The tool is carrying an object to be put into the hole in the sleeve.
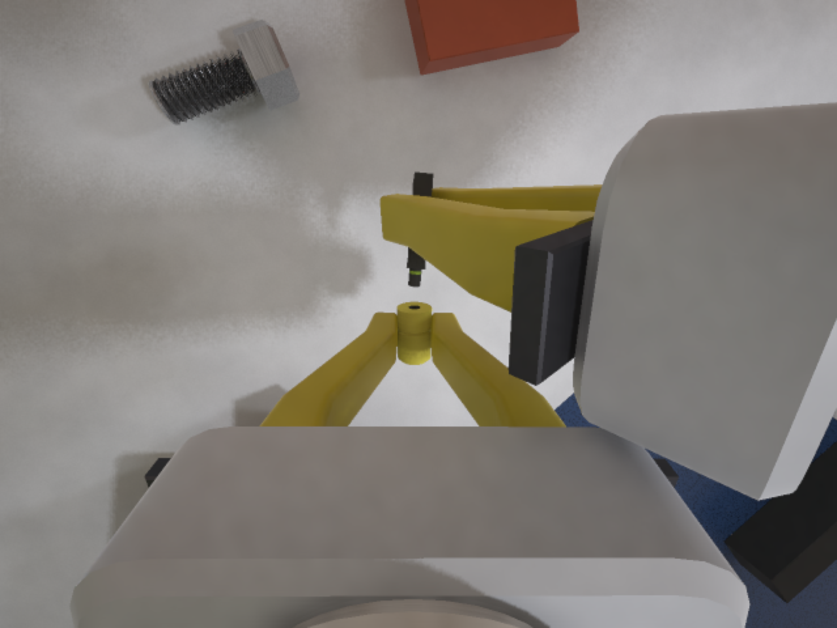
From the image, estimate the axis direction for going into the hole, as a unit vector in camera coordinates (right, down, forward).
[-0.01, 0.94, 0.35]

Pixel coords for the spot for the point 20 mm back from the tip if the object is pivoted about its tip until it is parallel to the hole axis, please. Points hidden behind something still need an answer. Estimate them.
(414, 234)

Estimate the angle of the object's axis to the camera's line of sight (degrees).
78

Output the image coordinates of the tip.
(414, 285)

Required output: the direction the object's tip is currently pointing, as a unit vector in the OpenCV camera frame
[-0.08, 0.96, 0.27]

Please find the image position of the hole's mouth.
(414, 307)

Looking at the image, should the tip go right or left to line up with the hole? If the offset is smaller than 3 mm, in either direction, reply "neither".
neither

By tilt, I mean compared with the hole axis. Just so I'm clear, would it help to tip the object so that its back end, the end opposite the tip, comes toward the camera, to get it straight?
Yes

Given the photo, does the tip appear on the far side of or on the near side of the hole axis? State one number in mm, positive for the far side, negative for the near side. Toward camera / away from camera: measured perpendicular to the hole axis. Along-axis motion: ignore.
-5.2

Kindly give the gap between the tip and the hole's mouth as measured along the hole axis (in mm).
10.9

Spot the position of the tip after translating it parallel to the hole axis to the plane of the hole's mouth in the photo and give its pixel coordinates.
(414, 311)

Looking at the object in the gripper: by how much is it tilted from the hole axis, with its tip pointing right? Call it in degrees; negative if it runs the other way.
-4

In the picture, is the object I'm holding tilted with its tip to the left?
Yes

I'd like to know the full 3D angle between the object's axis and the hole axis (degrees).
6
